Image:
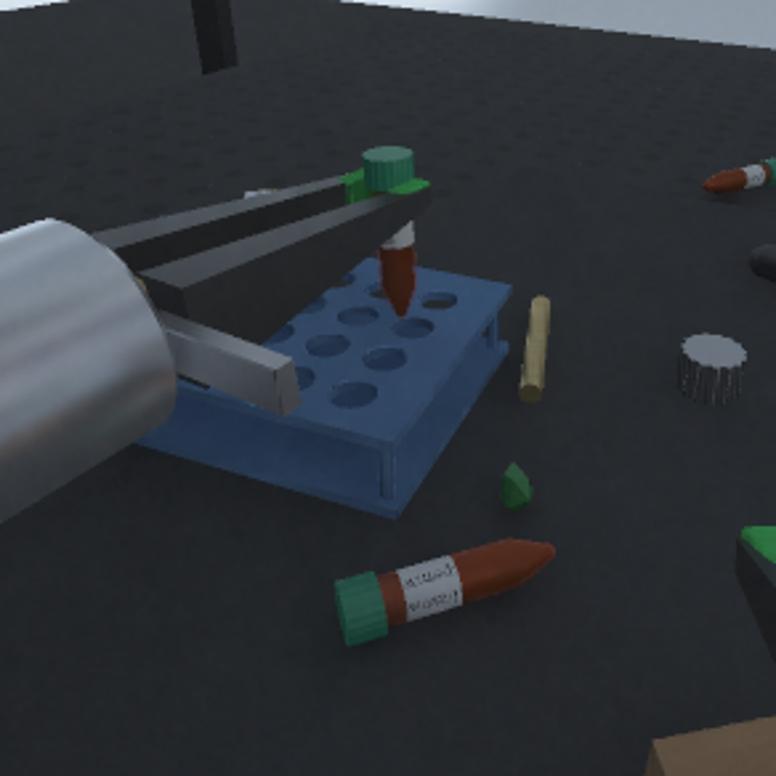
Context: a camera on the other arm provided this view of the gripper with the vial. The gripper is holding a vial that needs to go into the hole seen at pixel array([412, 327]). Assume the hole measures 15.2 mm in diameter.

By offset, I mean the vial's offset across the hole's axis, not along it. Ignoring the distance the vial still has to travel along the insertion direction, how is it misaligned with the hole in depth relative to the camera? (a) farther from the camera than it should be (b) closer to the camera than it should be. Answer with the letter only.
a

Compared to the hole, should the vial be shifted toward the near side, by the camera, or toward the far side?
Toward the near side, 7 mm.

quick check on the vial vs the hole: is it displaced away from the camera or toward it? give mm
away from the camera, 7 mm

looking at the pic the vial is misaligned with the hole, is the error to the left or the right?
to the left

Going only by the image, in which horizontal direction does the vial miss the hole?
Leftward

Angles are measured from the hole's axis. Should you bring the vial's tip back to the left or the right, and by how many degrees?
The left, 2°

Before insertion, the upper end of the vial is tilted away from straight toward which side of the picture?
Left
